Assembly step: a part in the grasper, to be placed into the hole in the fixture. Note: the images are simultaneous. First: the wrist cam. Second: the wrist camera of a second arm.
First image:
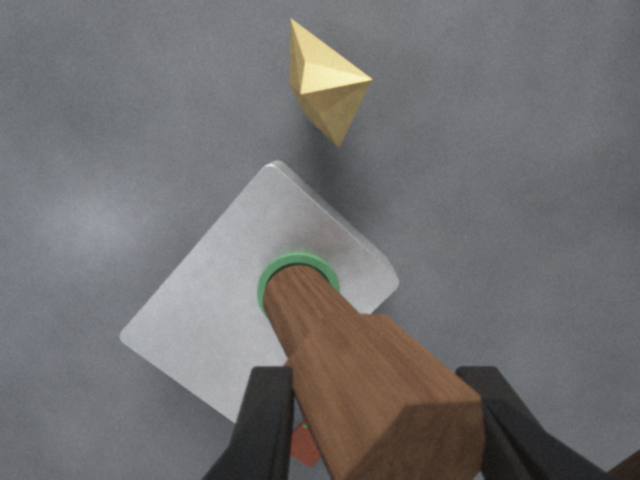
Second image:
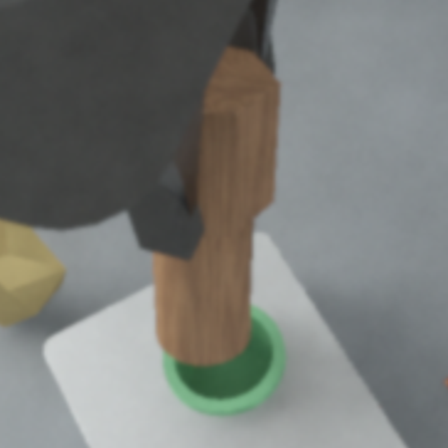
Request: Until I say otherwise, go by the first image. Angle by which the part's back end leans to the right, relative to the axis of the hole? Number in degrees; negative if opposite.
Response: 21
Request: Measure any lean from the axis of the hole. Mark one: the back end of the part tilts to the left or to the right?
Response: right
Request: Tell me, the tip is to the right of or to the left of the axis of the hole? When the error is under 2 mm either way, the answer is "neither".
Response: neither
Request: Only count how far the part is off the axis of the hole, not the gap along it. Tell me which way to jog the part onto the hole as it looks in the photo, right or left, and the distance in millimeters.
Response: Right, 0.9 millimeters
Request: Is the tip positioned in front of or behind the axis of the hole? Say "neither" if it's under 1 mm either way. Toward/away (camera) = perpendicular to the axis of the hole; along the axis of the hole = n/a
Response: in front
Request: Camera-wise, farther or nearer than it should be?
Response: Nearer
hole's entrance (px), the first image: (298, 294)
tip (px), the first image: (295, 297)
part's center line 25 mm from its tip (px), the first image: (321, 332)
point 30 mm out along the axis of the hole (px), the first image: (292, 335)
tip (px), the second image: (202, 331)
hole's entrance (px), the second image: (223, 354)
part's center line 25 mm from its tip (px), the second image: (202, 252)
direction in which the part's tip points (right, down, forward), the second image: [-0.11, 0.75, 0.65]
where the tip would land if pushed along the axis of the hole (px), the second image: (209, 351)
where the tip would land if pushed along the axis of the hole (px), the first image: (297, 285)
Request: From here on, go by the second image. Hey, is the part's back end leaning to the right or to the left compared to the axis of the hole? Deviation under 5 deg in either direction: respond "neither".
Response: right
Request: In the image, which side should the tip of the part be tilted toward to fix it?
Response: Right
